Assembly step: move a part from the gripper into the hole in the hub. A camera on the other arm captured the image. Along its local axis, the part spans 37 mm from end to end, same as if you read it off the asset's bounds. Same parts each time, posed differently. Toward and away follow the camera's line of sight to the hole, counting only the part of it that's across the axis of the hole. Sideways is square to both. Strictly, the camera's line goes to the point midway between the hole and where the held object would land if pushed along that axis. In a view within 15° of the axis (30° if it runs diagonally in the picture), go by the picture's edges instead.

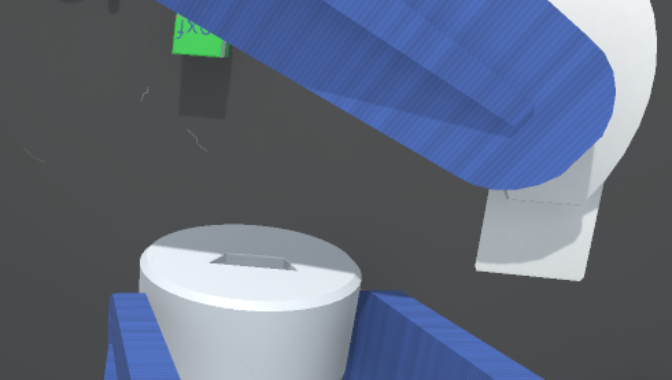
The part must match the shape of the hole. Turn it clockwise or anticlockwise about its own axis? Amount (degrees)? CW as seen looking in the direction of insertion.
2.9° anticlockwise
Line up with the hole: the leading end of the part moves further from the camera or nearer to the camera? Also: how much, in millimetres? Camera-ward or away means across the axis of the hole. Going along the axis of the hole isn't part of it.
0.1 mm further
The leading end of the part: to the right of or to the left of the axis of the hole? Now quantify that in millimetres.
34.9 mm right

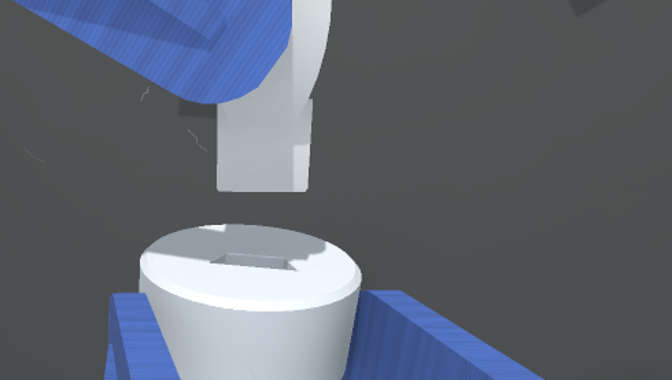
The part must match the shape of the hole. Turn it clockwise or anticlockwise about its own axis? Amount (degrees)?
0.5° anticlockwise
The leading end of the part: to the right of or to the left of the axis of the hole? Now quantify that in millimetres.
0.1 mm right

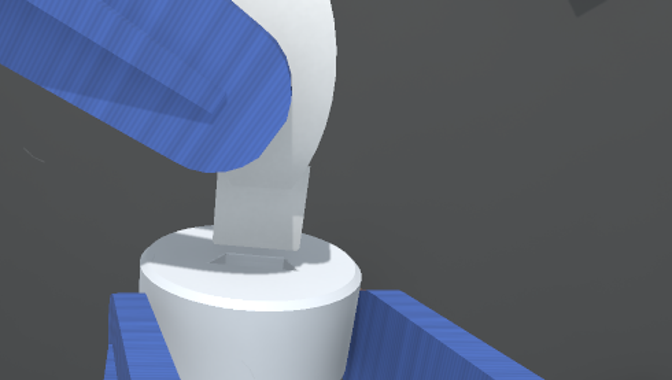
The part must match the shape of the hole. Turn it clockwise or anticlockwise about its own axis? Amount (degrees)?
0.0°
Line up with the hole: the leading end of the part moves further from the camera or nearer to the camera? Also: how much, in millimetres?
0.0 mm
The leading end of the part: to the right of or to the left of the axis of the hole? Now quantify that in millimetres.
0.0 mm

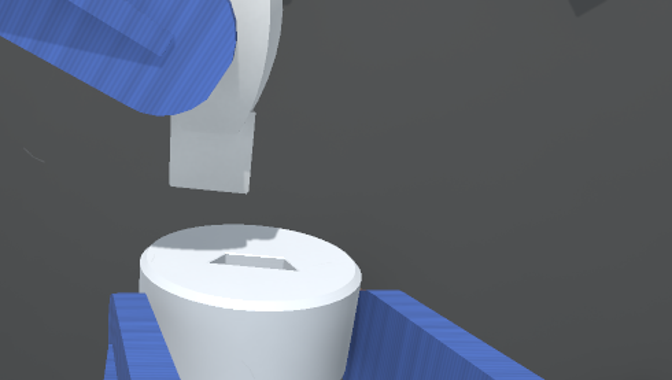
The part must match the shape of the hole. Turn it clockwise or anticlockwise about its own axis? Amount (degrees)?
5.6° anticlockwise
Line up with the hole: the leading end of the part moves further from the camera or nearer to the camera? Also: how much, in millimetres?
8.6 mm nearer
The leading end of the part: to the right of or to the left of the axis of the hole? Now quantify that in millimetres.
7.5 mm left

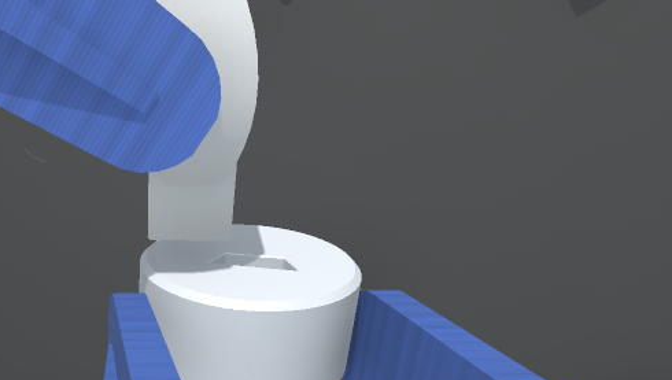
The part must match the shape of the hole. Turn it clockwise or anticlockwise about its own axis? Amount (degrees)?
9.1° clockwise
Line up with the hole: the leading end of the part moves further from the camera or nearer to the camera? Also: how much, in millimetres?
2.4 mm nearer
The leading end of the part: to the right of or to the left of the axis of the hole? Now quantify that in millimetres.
10.1 mm left

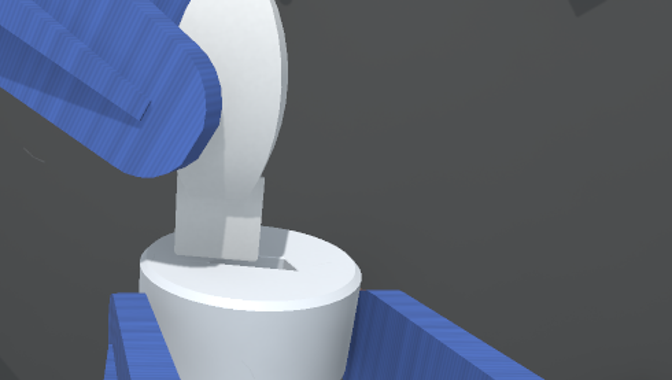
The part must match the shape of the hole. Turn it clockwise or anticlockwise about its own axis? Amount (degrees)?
3.0° anticlockwise
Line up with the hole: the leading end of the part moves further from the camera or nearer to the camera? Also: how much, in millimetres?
0.2 mm nearer
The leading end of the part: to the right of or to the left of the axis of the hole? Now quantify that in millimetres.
5.5 mm left

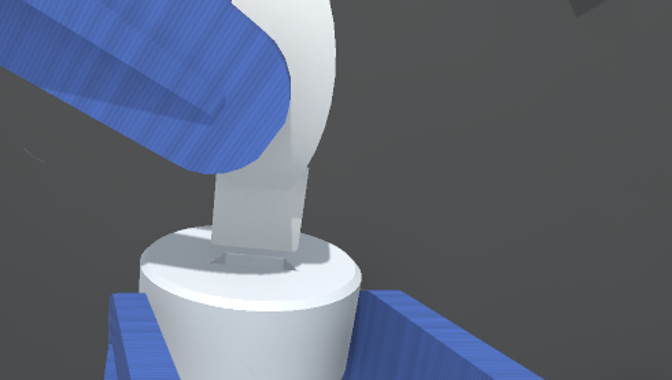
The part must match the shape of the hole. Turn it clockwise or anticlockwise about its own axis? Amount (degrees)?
0.0°
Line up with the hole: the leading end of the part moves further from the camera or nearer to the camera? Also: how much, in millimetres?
0.0 mm
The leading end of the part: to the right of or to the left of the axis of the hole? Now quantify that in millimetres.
0.2 mm left

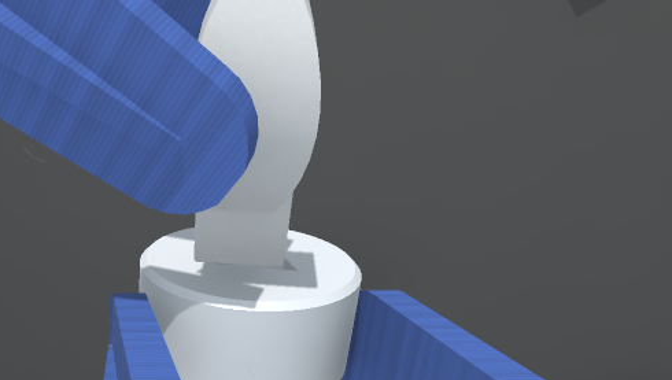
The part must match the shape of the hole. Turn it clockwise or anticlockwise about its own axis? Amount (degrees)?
3.8° clockwise
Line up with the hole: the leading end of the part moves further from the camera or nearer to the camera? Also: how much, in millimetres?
4.8 mm further
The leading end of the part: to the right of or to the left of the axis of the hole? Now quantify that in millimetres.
2.3 mm left
